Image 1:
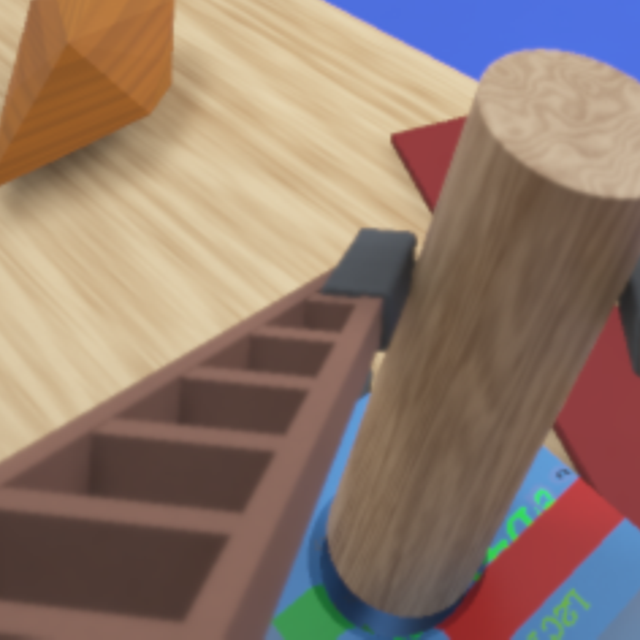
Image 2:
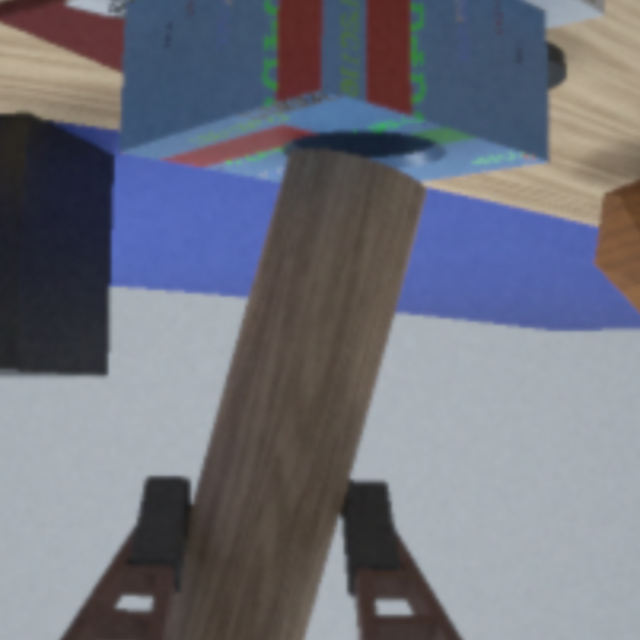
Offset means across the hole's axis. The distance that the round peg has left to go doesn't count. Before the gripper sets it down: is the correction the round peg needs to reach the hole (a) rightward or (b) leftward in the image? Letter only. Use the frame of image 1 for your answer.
b
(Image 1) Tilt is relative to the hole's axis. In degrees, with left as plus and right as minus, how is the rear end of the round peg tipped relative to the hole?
-14°
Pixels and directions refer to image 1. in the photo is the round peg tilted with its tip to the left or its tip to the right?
left
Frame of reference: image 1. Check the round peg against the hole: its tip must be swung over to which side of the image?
Right
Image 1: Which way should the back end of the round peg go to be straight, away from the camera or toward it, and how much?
Away from the camera, 3 degrees.
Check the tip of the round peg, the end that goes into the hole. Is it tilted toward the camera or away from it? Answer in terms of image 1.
Away from it
